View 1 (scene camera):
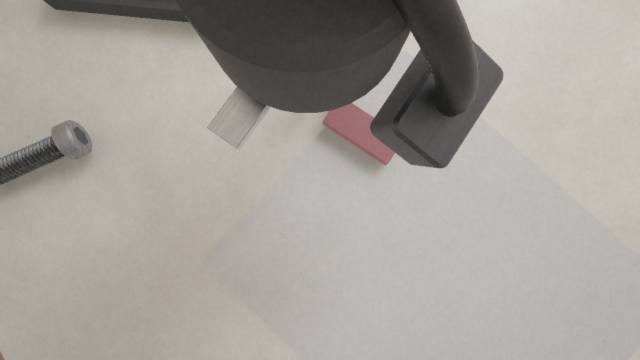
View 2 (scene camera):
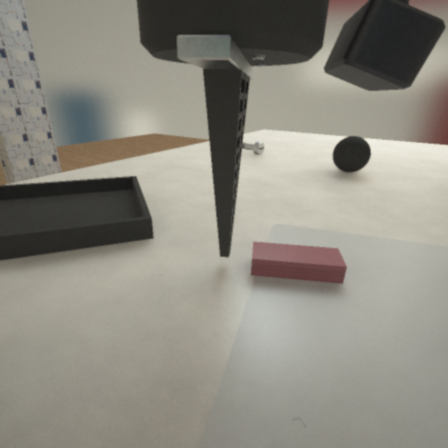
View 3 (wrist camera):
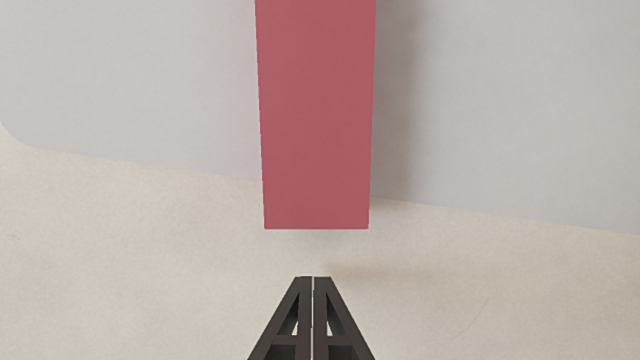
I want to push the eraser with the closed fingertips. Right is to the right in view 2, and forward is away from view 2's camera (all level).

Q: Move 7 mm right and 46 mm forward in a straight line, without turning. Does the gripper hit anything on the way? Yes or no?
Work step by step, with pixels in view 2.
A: Path of the gripper's tip: (225, 253) to (233, 223)
Height above the table: 6 mm to 6 mm
Nothing is in the way.
Answer: No
